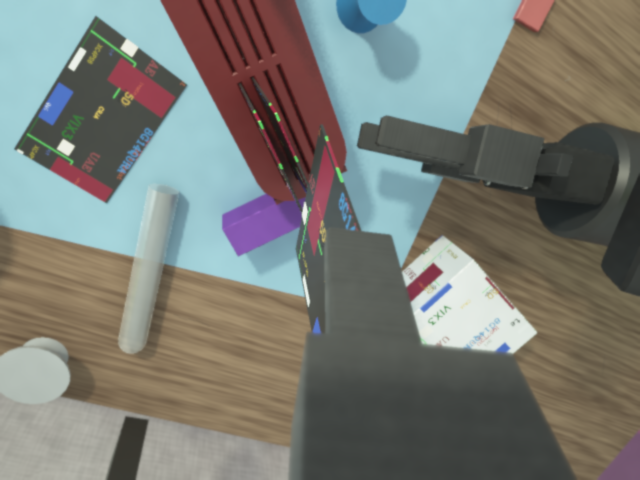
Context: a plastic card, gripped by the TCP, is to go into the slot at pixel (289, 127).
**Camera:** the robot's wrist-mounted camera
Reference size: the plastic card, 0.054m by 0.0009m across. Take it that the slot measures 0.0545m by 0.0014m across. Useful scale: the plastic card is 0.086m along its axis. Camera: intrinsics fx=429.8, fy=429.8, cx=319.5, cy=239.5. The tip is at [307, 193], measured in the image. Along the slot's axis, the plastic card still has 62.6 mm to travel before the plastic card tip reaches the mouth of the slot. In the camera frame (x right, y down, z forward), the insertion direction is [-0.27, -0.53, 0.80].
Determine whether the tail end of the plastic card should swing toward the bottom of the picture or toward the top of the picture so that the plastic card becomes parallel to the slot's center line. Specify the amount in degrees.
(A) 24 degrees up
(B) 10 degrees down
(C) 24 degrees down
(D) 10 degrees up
D

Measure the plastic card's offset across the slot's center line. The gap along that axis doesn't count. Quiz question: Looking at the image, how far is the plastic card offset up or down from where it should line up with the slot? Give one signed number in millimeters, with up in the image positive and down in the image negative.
-2.7 mm

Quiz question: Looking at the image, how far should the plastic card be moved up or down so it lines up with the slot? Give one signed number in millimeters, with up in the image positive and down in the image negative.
+2.7 mm

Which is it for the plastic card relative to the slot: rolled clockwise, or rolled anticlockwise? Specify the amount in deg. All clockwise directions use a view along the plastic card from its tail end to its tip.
clockwise, 29 degrees

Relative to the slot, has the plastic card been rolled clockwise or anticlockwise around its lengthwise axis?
clockwise

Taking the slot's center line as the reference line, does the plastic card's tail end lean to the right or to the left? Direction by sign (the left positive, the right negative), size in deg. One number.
6

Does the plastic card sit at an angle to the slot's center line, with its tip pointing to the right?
yes

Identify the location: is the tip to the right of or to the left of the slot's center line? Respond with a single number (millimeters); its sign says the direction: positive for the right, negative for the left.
-7.6

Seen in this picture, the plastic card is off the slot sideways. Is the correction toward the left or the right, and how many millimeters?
Toward the right, 7.6 mm
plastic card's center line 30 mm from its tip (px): [322, 253]
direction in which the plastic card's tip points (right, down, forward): [-0.18, -0.68, 0.71]
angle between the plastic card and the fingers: 16 degrees
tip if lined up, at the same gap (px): [328, 183]
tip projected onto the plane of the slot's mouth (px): [274, 134]
